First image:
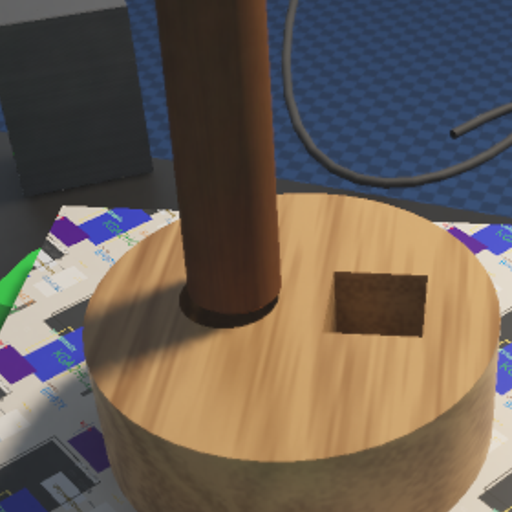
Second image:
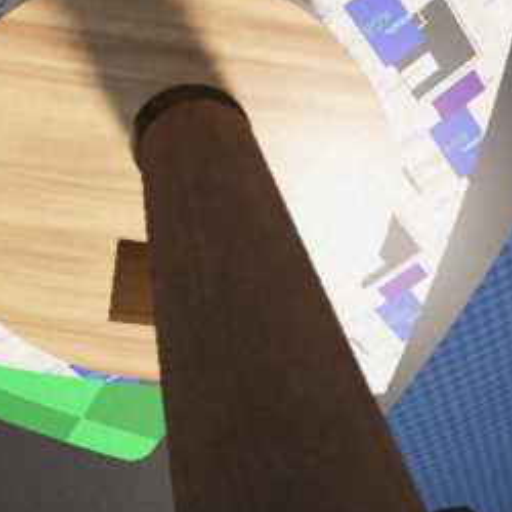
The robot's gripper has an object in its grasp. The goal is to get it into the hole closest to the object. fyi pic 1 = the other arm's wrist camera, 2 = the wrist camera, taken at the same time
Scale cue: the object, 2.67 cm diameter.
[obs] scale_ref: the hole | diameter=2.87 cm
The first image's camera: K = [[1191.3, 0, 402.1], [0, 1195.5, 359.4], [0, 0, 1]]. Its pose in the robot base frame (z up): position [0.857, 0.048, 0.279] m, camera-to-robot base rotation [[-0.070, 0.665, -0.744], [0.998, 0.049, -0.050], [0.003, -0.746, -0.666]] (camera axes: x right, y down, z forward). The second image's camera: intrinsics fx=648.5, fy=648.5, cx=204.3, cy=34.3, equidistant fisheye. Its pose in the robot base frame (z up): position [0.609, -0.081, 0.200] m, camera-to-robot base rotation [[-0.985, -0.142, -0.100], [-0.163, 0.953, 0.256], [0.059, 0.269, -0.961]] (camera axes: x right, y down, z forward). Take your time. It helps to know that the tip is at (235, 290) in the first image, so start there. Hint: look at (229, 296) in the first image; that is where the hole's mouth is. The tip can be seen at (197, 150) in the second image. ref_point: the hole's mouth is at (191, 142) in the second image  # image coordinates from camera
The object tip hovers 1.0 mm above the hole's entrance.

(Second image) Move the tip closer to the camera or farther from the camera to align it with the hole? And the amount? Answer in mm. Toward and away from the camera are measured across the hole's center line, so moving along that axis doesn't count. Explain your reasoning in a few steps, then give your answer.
The second image: tip at (197, 150), hole at (191, 142)
The first image: tip at (235, 290), hole at (229, 296)
Let g be the gap along the axis, d the offset away from the second image's camera, and s the offset to the right in the second image
s ≈ 1.2 mm
In the second image it looks 2.1 mm out along the axis: 0.43 g + 0.9 d - 0.01 s = 2.1
In the first image it looks 1.5 mm out along the axis: 0.78 g + 0.62 s = 1.5
Solving: g = 1.0 mm, d = 1.9 mm
Answer: 1.9 mm closer

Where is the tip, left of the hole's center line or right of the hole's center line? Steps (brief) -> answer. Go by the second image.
Tip at (197, 150), hole at (191, 142)
Gap along the axis ≈ 1.0 mm
Pushed straight in, it lands at (197, 149)
Its miss has a component of 5.4 px right
Scale that way ≈ 4.35 px/mm
Offset = 5.4 / 4.35 = 1.2 mm
Answer: right

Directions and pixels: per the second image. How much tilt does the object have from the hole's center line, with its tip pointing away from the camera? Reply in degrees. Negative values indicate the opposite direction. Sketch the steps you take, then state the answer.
If it were straight, the object would be seen about 26° from end-on
It's seen about 28° from end-on
Its tail end leans 28 - 26 = 2° farther from the camera, so its tip points closer to the camera
Answer: -2
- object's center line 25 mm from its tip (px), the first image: (228, 214)
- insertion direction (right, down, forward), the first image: [0.00, 0.75, 0.67]
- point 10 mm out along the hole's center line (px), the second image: (193, 161)
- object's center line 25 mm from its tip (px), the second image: (212, 208)
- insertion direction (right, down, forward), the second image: [-0.06, -0.27, 0.96]
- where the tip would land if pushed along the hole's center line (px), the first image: (235, 292)
